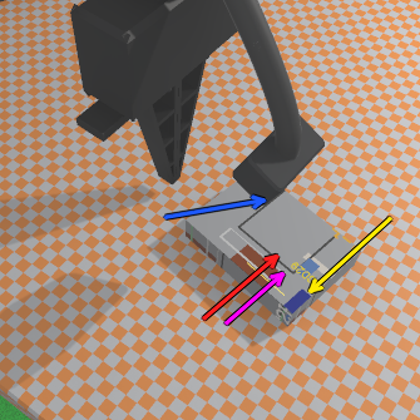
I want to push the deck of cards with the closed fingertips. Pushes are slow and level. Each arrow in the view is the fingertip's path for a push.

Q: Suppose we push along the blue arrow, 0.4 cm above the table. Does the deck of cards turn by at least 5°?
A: Yes.

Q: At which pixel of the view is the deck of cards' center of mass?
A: (270, 242)

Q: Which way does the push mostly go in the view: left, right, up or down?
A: right

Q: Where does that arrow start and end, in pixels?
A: From (166, 217) to (263, 200)
